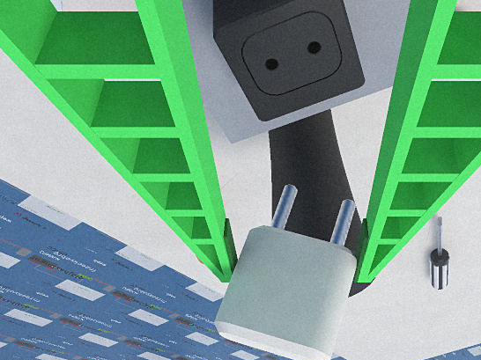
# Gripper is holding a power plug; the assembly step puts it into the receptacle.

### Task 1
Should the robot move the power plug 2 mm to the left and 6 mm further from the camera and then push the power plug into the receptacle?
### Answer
No. Swing the power plug's back end 24° to the right and 6° nearer to the camera, pivoting on its leading end. Turn it 20° anticlockwise, as seen from its back end. Then make that move, and slide it straight in.

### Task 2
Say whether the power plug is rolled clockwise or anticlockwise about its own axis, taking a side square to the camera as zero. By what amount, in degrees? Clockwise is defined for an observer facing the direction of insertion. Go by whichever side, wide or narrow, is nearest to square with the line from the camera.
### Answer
8° anticlockwise
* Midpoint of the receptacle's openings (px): [292, 56]
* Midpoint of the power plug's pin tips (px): [320, 194]
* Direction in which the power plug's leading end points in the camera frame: [0.29, -0.88, 0.36]
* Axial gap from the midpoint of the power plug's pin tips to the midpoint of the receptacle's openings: 81 mm
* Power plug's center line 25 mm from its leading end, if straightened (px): [331, 261]
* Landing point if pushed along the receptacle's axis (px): [294, 43]
